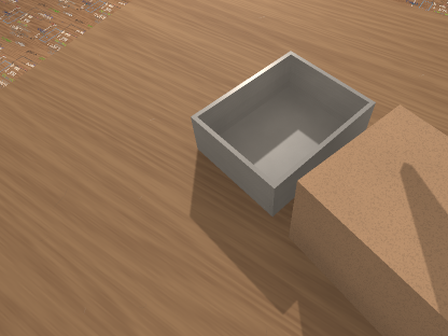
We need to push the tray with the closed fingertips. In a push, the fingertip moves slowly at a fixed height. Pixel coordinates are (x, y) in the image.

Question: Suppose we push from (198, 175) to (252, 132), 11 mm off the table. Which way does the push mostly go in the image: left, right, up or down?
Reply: right

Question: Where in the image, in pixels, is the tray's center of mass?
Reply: (282, 131)

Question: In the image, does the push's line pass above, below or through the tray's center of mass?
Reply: Above it

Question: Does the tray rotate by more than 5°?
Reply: Yes.
